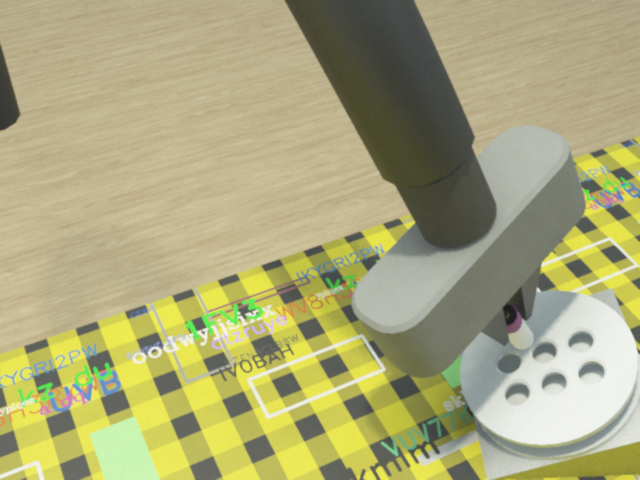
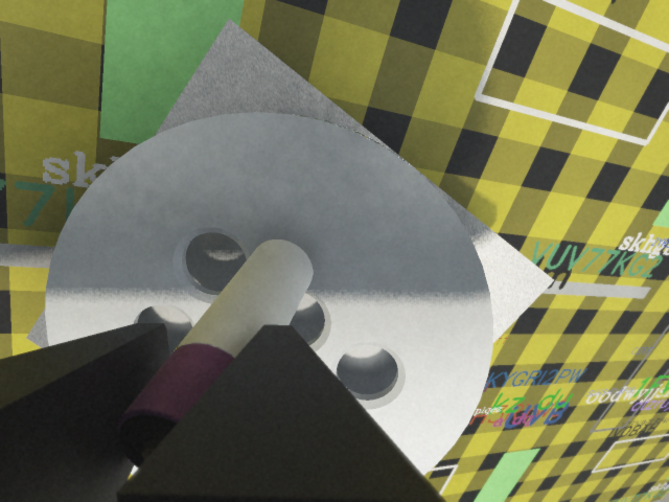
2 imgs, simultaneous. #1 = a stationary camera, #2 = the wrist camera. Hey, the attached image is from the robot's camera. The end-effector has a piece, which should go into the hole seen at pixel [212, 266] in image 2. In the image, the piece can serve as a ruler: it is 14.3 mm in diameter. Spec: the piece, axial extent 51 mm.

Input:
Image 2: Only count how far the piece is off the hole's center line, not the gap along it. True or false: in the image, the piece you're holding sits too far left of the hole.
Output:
False
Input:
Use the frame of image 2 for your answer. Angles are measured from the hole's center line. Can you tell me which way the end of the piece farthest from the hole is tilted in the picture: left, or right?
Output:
Left
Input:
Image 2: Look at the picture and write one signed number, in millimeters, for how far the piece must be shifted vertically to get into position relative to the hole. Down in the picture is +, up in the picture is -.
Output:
+0.9 mm
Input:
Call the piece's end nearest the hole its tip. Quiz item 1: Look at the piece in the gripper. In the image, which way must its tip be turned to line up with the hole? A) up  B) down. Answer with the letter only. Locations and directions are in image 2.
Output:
B
